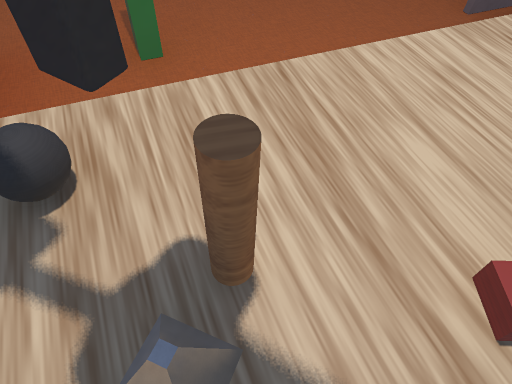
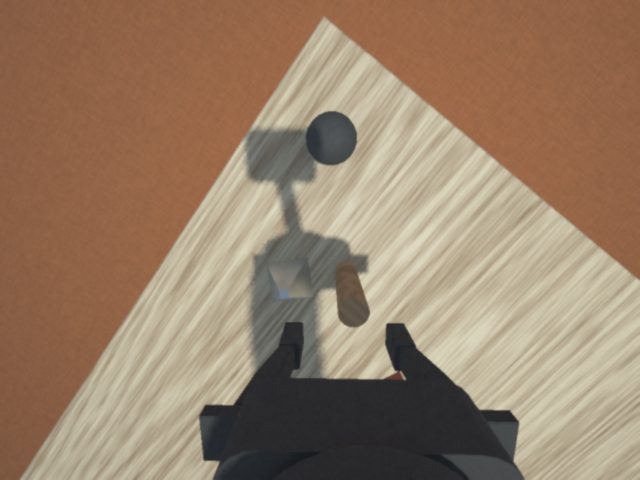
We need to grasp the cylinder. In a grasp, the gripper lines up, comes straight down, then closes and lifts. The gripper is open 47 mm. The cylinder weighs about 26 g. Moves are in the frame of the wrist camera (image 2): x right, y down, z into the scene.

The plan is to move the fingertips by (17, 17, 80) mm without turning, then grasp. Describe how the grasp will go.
The fingers miss it, and close on air.
